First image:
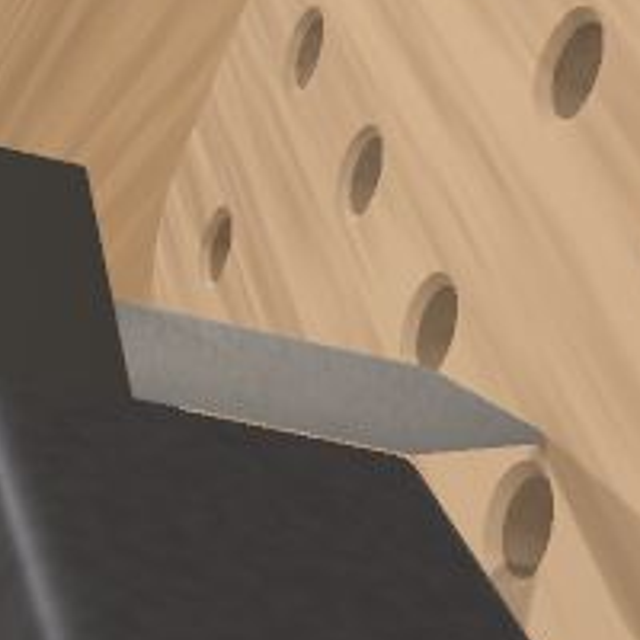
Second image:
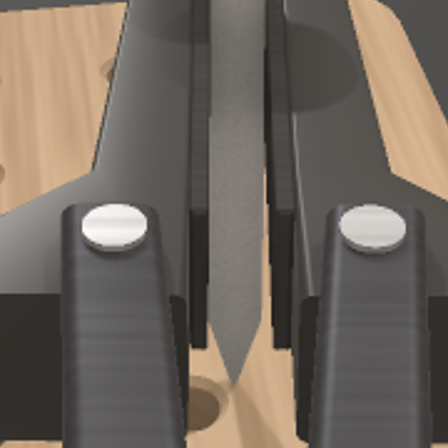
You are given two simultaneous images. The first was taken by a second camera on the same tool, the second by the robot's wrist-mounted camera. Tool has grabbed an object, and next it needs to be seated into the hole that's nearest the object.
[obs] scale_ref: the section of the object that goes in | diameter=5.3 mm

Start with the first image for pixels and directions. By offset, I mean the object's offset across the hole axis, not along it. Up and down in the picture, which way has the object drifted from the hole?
Up
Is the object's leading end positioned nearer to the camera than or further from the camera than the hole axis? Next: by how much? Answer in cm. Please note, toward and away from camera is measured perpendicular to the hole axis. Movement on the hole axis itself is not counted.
nearer, 0.07 cm
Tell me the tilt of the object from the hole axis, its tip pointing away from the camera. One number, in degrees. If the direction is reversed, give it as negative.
2
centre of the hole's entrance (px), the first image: (517, 524)
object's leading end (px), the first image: (539, 437)
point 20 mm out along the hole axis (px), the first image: (206, 459)
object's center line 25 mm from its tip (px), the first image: (151, 353)
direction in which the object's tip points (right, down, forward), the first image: [0.96, 0.20, 0.18]
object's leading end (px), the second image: (233, 379)
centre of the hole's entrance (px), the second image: (188, 402)
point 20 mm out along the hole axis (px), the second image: (183, 235)
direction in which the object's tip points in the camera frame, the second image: [0.00, 0.90, 0.43]
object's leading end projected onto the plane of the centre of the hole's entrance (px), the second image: (234, 380)
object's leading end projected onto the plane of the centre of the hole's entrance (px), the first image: (541, 437)
